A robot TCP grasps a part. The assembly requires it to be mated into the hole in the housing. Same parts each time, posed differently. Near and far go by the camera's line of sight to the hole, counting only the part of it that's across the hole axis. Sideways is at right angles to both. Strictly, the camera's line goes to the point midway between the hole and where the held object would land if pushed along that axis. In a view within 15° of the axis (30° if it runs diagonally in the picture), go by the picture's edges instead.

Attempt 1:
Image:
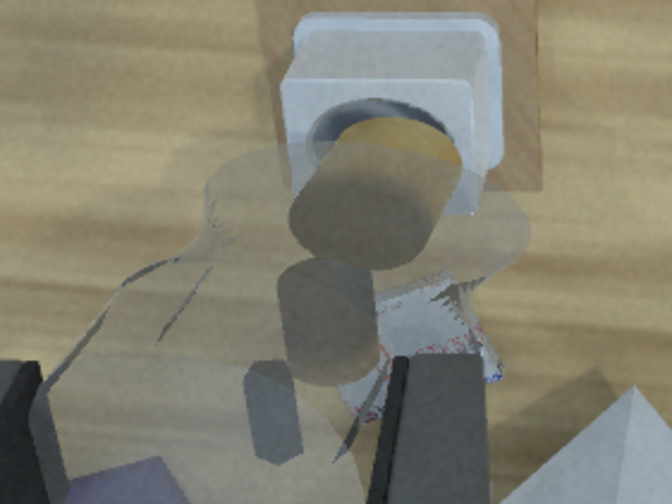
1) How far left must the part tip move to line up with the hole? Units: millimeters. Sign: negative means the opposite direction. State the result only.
3.0

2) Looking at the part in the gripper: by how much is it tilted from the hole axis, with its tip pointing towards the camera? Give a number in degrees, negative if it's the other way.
4

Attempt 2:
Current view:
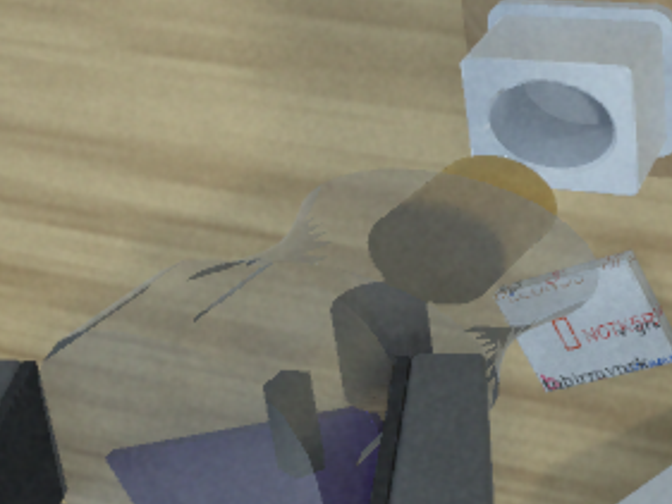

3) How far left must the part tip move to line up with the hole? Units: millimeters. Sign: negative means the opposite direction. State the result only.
0.0
